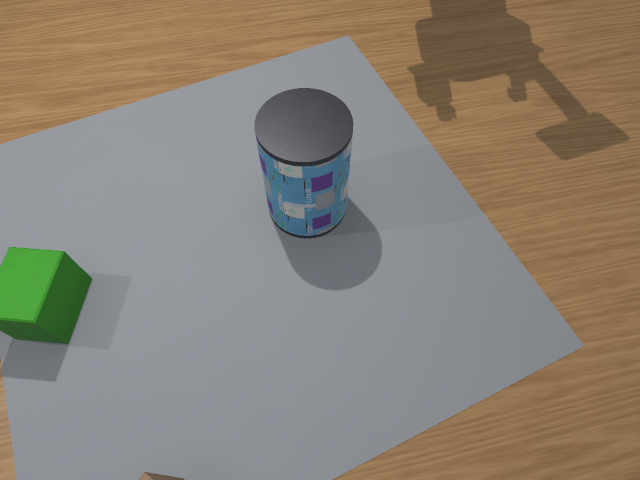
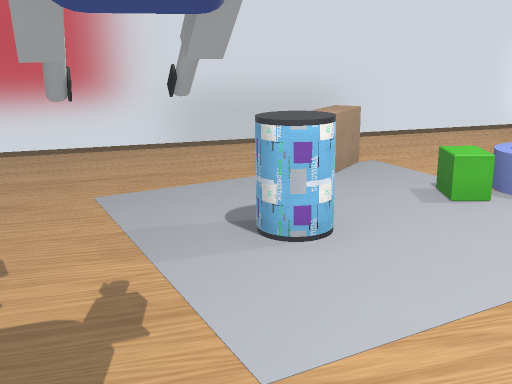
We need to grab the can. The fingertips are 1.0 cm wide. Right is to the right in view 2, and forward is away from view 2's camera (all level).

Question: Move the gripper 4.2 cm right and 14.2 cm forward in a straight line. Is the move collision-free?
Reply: Yes.
